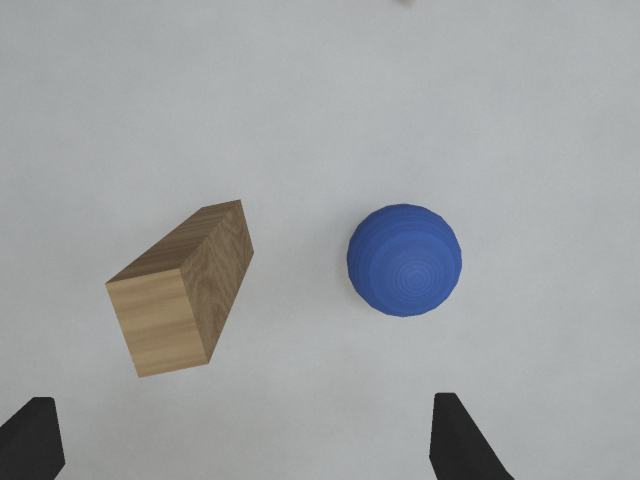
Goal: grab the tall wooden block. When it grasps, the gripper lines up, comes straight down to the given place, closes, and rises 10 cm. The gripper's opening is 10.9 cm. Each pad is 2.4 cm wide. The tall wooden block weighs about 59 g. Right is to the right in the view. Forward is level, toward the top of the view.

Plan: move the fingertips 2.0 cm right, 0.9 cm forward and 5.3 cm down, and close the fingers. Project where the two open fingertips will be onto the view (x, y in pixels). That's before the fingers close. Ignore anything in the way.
(179, 321) and (446, 320)

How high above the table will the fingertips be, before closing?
9.1 cm

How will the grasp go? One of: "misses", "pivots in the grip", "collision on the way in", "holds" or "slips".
collision on the way in

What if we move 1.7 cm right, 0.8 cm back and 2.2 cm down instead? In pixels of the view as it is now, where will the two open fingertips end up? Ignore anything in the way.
(148, 405) and (459, 402)
